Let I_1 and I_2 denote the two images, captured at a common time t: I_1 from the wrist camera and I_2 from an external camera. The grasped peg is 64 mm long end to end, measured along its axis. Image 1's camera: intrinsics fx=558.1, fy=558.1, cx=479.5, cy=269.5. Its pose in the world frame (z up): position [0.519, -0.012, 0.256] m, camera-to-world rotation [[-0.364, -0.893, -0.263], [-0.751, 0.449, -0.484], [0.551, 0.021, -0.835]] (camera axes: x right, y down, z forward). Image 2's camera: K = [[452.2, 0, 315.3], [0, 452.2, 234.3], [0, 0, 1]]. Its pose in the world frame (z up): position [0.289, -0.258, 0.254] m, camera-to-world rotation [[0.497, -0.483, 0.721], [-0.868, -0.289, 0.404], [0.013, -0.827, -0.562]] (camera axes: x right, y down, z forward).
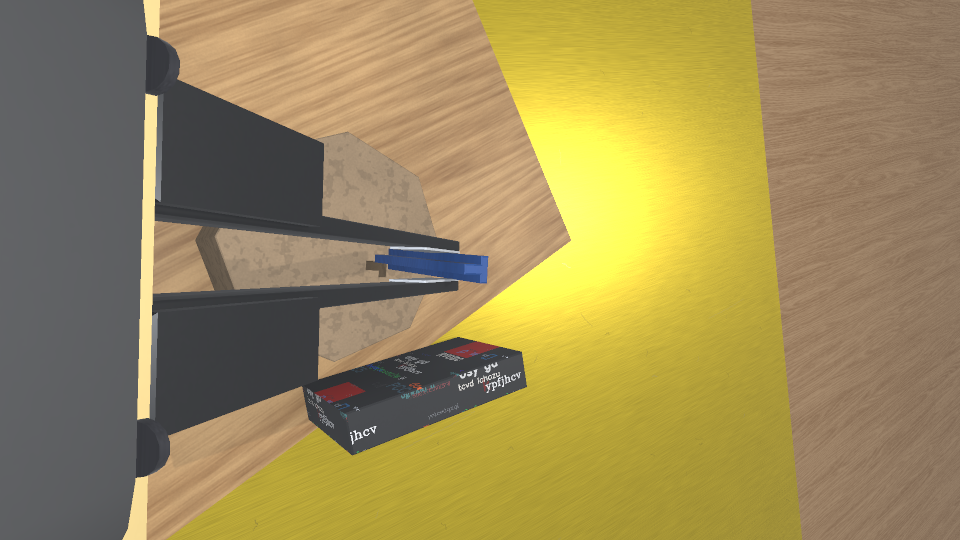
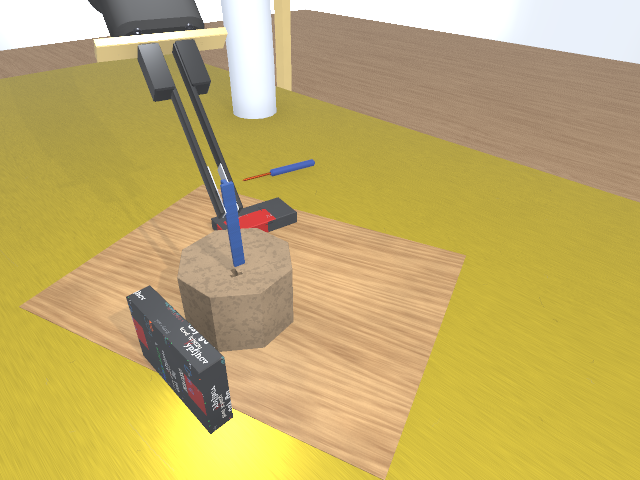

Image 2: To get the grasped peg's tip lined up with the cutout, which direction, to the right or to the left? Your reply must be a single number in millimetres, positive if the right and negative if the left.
-2.7

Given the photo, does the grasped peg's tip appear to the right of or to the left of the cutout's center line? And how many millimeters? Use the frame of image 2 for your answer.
2.7 mm right

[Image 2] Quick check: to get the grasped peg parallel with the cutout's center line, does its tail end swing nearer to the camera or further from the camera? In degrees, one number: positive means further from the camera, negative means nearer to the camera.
1.0

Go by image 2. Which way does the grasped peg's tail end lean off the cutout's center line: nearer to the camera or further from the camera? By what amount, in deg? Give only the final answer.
1.0 degrees nearer

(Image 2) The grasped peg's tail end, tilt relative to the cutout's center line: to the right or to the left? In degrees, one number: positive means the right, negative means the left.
-2.3

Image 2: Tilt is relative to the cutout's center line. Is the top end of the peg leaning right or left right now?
Left

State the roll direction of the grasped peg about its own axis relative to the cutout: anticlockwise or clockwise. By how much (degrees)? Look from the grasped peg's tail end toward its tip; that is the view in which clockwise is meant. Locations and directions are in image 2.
1.9 degrees anticlockwise

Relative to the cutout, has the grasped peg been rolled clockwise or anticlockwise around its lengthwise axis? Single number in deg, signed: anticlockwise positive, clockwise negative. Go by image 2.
1.9

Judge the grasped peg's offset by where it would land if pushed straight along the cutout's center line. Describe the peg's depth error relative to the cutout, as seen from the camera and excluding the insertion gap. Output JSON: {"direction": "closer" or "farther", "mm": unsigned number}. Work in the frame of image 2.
{"direction": "farther", "mm": 1.1}

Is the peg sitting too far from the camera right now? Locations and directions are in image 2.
Yes

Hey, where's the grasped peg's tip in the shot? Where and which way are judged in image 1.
(384, 258)

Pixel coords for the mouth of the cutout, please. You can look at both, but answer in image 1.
(376, 265)

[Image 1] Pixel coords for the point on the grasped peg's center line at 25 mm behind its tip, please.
(414, 262)

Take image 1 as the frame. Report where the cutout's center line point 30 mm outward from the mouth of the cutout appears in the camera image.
(411, 267)

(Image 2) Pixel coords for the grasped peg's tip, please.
(237, 262)

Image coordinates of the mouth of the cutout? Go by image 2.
(234, 272)

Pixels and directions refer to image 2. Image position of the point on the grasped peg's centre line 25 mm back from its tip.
(233, 233)

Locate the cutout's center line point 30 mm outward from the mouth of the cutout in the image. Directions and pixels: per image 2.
(231, 237)

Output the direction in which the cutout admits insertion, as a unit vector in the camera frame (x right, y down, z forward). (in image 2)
[-0.01, 0.83, 0.56]

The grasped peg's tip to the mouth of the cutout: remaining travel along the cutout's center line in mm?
7.3 mm

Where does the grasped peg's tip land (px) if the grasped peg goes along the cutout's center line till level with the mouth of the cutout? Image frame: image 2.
(238, 270)

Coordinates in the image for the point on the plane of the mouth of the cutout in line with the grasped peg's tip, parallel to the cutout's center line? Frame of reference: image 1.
(376, 258)
